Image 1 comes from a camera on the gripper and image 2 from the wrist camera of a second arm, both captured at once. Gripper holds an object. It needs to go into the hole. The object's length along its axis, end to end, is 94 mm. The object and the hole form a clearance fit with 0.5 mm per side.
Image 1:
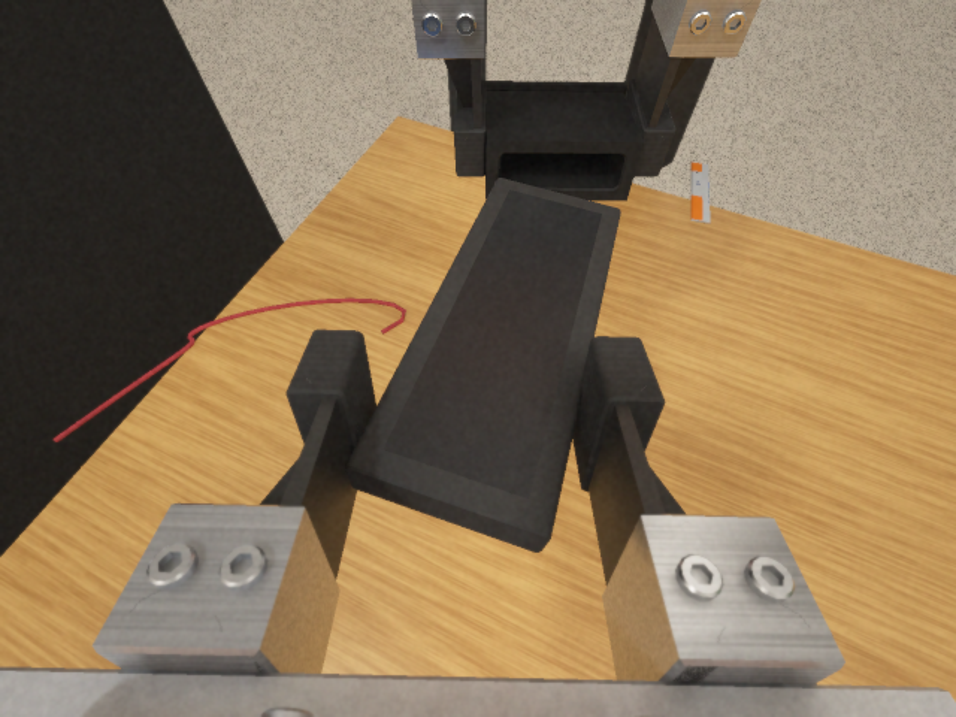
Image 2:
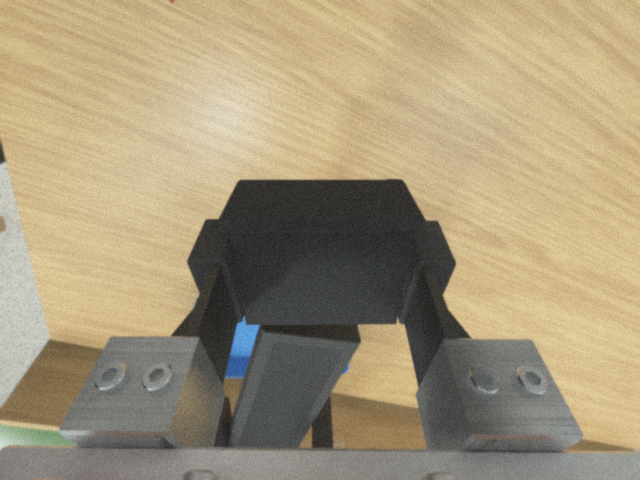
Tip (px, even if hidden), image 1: (554, 207)
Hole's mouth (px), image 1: (560, 172)
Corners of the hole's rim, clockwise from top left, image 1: (500, 153), (626, 155), (617, 189), (498, 188)
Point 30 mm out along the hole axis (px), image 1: (572, 233)
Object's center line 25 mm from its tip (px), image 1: (535, 261)
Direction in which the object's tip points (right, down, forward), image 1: [0.30, -0.75, 0.59]
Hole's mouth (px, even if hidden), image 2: (321, 301)
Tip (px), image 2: (313, 325)
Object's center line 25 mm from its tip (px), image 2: (295, 365)
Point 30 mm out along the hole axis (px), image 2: (320, 357)
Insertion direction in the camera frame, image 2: [0.00, -0.83, -0.56]
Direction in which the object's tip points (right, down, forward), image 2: [0.30, -0.79, -0.54]
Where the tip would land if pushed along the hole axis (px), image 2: (312, 296)
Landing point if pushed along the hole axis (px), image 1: (550, 179)

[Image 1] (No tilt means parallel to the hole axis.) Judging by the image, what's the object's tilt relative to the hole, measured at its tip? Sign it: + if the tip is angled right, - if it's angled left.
16.4°

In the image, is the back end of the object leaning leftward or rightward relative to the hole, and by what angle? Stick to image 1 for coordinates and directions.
Leftward, 16.4°

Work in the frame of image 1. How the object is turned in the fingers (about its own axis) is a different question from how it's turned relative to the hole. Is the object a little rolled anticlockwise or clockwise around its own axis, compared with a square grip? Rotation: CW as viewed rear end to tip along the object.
Clockwise

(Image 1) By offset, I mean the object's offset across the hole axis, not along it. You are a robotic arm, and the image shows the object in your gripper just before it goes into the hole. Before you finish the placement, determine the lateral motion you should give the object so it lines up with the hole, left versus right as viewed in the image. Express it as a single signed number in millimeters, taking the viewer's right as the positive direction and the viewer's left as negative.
+3.3 mm

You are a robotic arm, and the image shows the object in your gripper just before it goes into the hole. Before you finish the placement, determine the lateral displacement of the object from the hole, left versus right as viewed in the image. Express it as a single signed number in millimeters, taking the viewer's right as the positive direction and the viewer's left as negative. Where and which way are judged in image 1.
-3.3 mm

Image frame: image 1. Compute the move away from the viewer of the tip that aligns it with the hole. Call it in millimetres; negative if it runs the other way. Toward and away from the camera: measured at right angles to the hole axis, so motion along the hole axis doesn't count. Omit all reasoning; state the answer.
-1.6

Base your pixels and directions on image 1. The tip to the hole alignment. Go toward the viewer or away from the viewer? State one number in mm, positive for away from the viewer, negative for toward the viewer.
-1.6

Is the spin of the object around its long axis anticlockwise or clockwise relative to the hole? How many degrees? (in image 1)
4.8° clockwise
